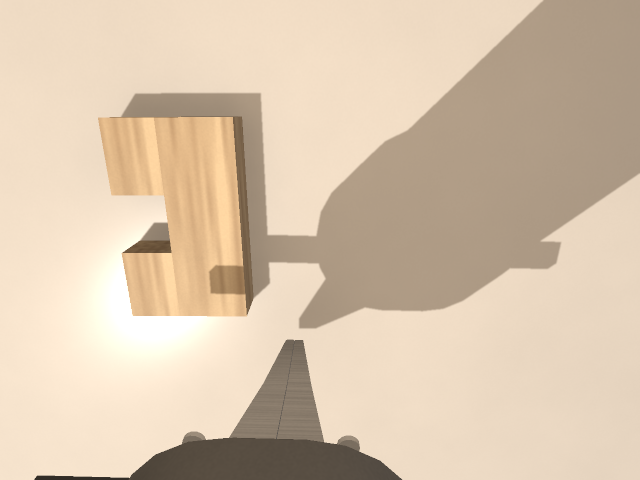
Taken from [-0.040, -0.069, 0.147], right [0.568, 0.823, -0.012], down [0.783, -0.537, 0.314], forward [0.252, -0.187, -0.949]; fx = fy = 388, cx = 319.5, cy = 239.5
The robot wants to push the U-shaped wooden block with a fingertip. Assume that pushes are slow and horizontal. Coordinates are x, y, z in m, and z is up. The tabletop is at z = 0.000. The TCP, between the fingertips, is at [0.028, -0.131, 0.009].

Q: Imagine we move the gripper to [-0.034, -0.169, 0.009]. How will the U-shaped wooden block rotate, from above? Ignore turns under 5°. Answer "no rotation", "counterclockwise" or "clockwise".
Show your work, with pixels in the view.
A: The push goes from [294, 343] to [122, 278].
In the view, it goes mostly left.
The center of mass is at [190, 219].
The push's line passes below the center of mass.
Pushing left, below the center of mass, turns it clockwise.
Answer: clockwise

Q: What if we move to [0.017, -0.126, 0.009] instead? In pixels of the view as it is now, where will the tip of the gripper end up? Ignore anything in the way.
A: [286, 319]

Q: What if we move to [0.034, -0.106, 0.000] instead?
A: [350, 315]

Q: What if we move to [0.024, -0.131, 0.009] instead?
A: [289, 337]

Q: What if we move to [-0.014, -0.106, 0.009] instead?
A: [283, 232]

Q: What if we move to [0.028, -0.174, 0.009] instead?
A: [214, 392]
